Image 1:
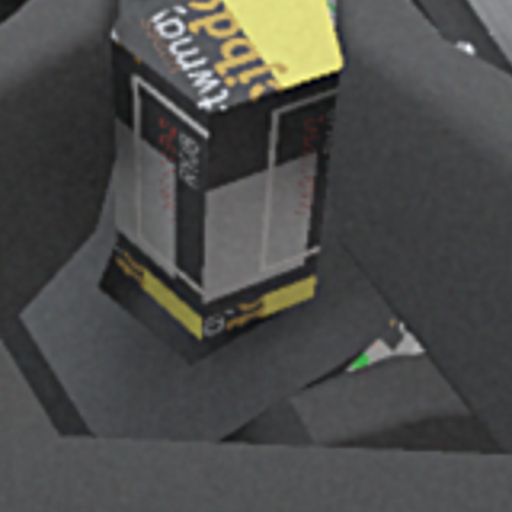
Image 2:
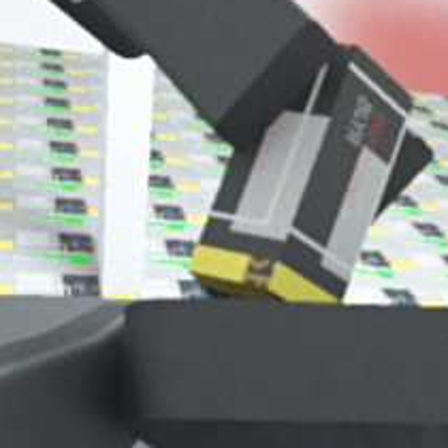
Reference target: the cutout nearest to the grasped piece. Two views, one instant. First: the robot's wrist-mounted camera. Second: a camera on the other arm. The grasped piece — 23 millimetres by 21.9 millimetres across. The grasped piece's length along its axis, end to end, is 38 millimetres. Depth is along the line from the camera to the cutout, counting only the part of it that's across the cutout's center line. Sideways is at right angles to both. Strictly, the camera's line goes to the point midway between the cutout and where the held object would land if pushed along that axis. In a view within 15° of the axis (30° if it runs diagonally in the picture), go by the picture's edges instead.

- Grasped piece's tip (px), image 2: (259, 304)
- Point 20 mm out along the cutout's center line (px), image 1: (228, 205)
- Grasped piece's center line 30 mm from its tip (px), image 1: (228, 80)
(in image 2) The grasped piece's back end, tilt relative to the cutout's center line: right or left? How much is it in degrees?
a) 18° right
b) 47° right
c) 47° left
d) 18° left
a
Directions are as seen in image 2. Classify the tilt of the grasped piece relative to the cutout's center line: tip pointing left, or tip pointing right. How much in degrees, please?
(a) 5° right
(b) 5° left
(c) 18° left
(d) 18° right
c
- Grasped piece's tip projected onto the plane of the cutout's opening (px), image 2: (258, 334)
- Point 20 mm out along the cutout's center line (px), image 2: (269, 210)
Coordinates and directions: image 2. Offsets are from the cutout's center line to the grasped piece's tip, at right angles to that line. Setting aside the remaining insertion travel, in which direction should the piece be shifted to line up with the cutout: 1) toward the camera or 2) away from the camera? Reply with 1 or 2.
2
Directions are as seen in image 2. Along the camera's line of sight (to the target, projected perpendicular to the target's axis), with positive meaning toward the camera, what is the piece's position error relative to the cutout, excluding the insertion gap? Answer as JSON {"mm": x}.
{"mm": 2}
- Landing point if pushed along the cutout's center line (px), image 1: (212, 268)
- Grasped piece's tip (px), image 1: (220, 254)
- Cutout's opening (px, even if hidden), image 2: (266, 336)
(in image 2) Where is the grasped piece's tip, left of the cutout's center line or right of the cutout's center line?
Left
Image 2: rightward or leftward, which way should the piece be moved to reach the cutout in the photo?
rightward
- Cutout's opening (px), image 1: (195, 267)
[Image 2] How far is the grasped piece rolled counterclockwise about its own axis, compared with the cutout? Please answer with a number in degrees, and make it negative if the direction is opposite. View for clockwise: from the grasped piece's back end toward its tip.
-10
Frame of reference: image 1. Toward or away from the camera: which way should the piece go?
Toward the camera
